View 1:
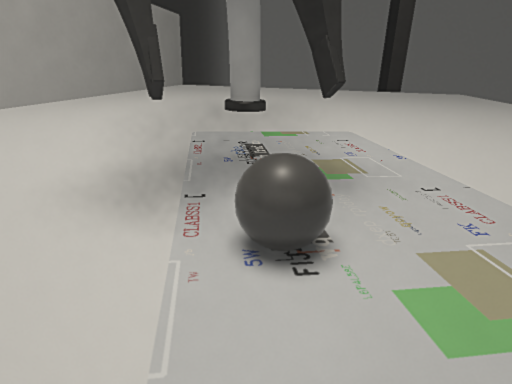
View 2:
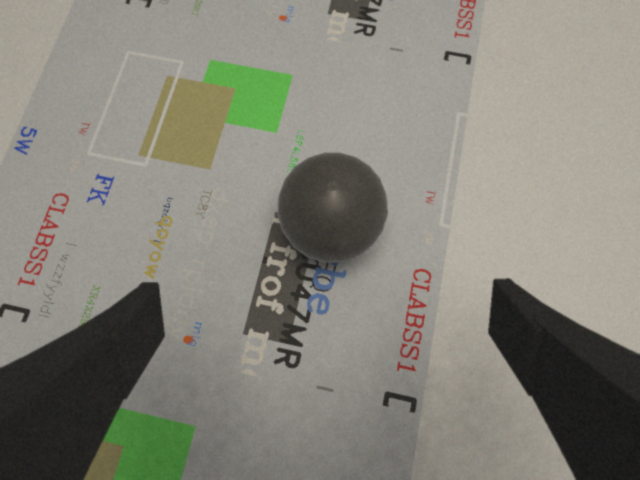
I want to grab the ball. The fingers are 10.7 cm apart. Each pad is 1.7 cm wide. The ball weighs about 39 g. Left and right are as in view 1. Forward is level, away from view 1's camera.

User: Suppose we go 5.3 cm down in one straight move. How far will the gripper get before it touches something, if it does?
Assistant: All the way
